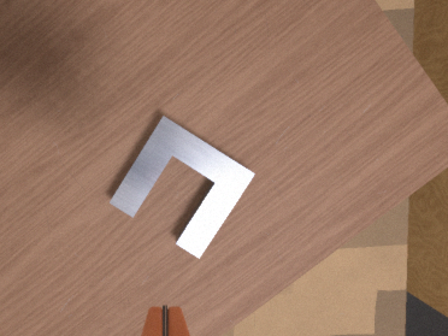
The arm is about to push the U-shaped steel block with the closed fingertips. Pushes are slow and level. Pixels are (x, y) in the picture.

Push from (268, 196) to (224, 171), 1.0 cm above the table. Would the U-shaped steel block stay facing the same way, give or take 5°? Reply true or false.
false
